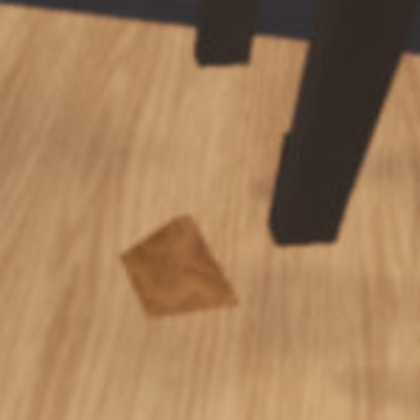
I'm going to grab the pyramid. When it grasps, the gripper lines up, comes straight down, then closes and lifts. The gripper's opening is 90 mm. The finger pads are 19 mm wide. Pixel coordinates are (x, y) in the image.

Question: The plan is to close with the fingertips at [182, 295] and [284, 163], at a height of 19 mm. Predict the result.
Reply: It slips out as the fingers close.
